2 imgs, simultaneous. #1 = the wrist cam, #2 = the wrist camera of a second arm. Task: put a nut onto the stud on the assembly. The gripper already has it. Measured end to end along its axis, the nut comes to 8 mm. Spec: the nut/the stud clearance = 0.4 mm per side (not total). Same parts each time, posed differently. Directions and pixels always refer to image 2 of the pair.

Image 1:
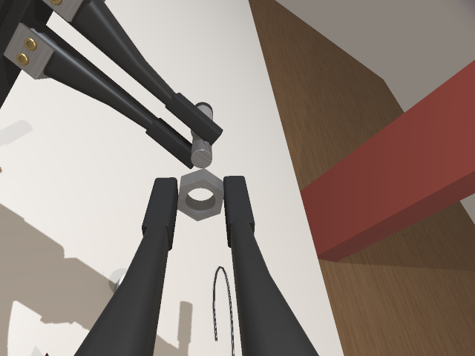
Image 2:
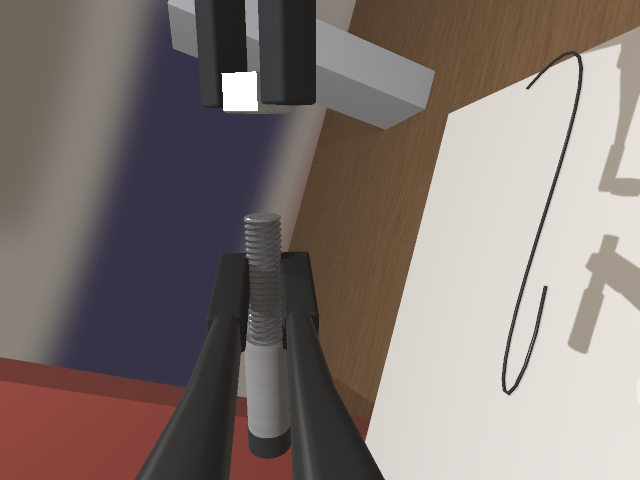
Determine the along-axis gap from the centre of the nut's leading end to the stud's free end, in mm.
25.9 mm

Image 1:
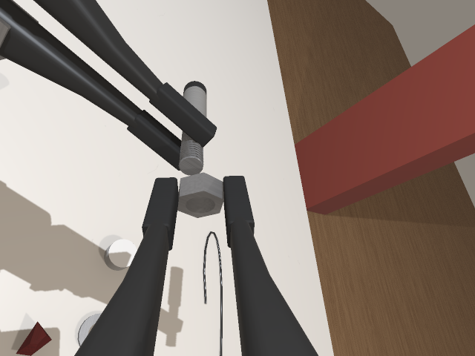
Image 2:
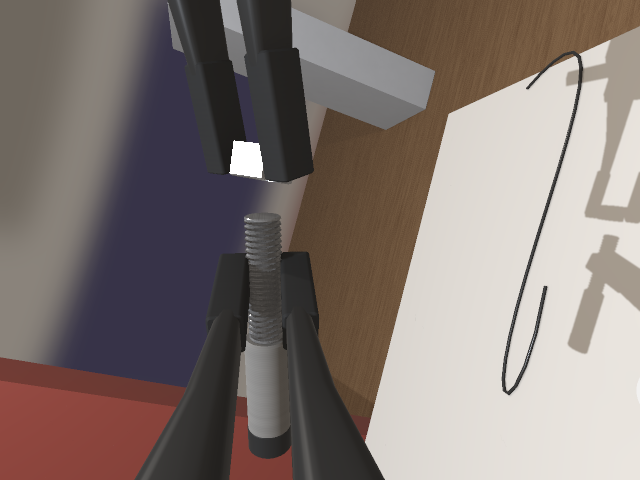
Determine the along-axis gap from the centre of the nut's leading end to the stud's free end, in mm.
9.0 mm

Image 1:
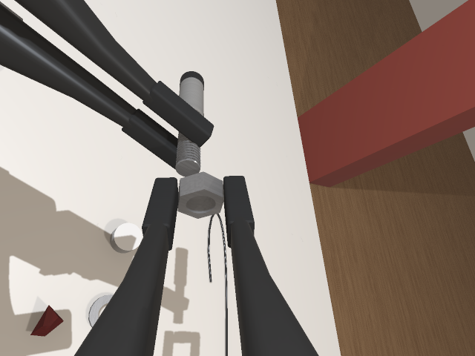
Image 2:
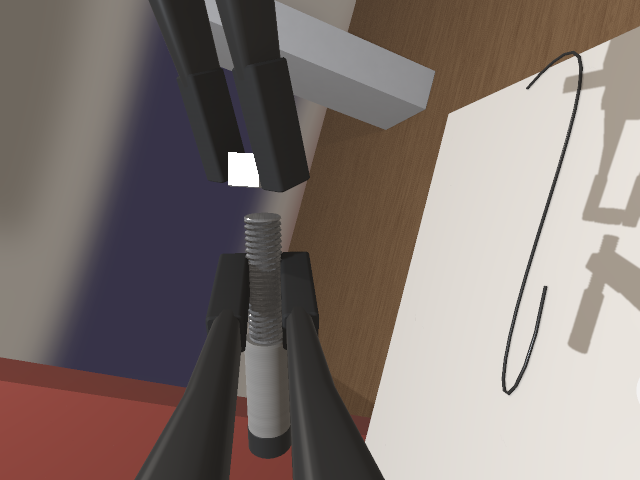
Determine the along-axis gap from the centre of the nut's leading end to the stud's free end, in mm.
7.1 mm

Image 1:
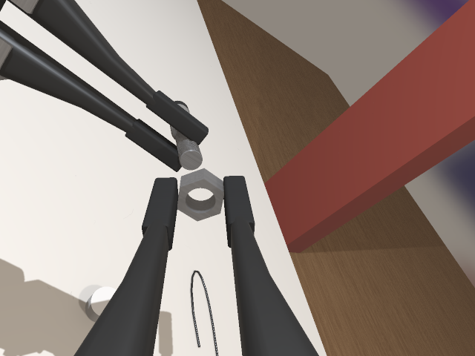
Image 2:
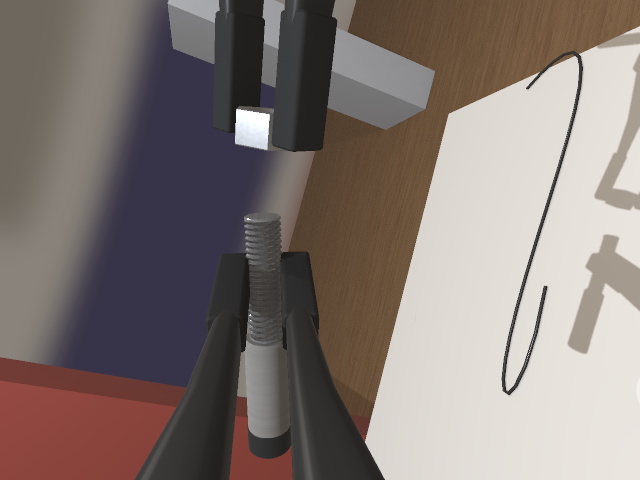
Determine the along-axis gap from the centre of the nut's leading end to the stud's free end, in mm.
18.1 mm

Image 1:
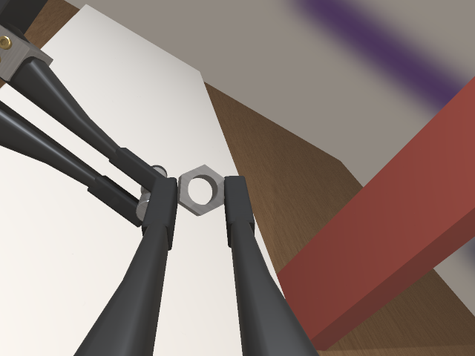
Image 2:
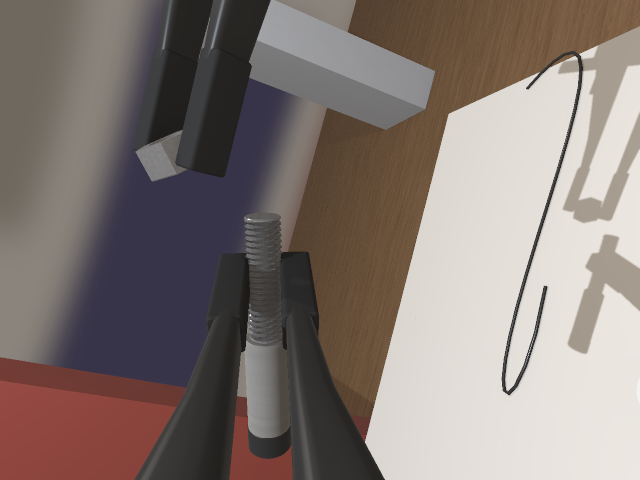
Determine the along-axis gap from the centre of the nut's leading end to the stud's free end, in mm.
12.1 mm

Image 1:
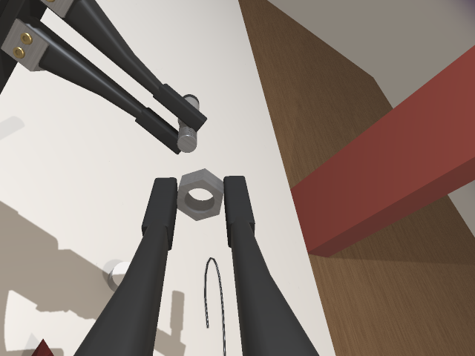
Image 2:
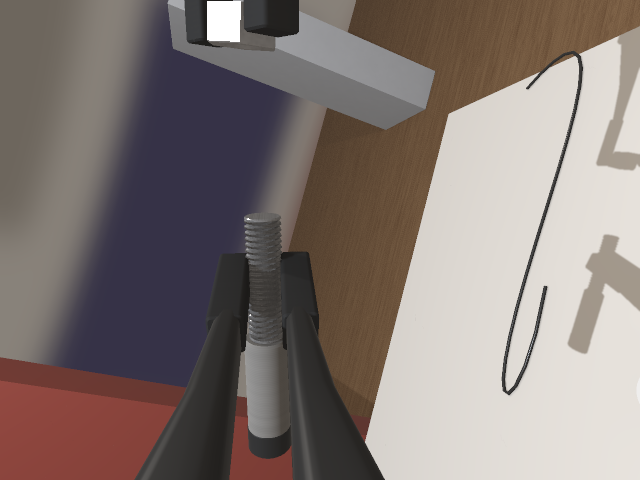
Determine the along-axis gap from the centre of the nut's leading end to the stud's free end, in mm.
41.8 mm
